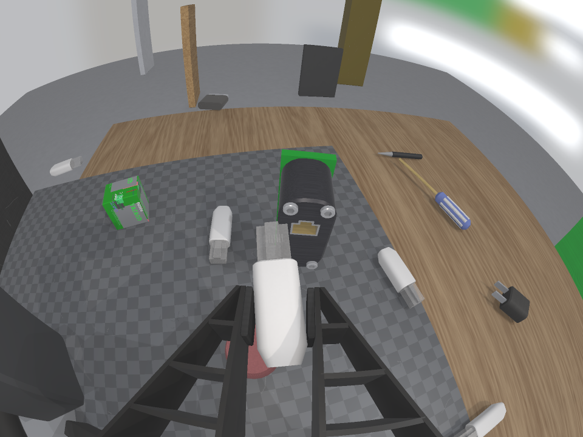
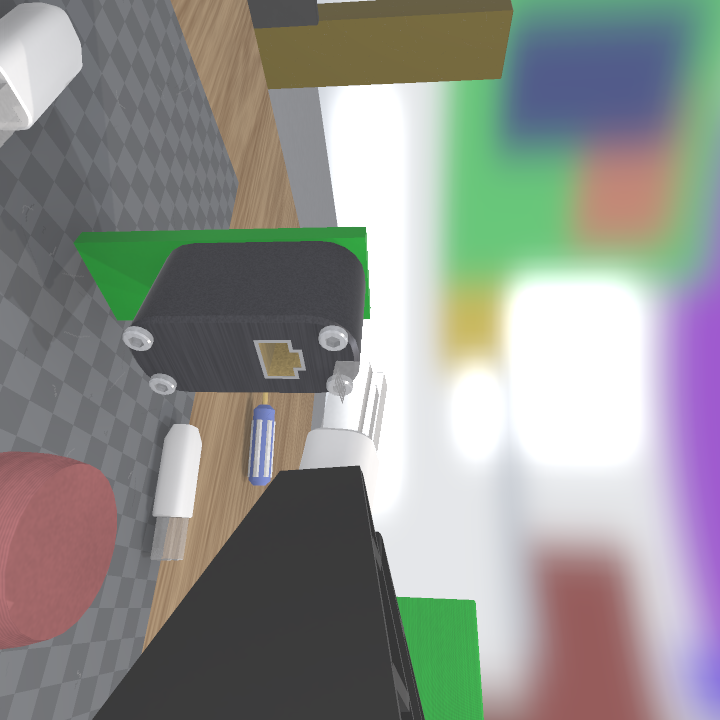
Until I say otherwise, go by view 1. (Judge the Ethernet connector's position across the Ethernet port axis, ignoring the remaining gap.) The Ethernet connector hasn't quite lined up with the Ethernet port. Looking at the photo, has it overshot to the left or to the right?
It has overshot to the left.

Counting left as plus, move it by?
-14 mm

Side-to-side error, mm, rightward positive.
-14 mm

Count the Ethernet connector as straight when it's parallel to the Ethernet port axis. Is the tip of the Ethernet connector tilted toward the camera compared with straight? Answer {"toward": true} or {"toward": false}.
{"toward": true}

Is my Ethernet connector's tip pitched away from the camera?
No.

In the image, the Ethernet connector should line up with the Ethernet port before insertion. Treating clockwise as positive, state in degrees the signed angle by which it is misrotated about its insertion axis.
-6°

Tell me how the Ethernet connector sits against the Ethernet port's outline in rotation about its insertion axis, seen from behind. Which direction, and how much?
Counterclockwise, 6 degrees

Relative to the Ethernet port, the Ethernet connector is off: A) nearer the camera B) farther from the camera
A

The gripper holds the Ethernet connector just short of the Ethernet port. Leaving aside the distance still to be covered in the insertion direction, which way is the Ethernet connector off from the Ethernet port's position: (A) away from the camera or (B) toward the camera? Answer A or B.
B

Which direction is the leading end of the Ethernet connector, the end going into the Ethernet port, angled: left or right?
left
